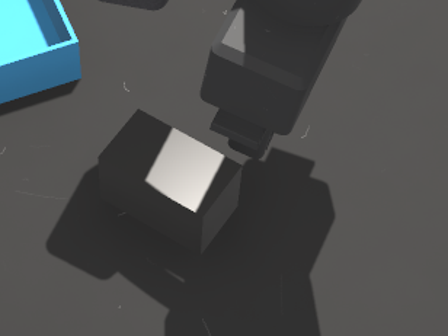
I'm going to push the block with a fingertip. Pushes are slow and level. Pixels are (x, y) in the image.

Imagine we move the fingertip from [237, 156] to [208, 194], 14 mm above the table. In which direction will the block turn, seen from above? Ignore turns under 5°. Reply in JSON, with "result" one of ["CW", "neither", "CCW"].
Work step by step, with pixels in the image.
In the image, it goes mostly down.
The center of mass is at [169, 182]. Projected to the push's height, it's at [169, 188].
The push's line passes right of the center of mass.
Pushing down, right of the center of mass, turns it clockwise.
Answer: {"result": "CW"}
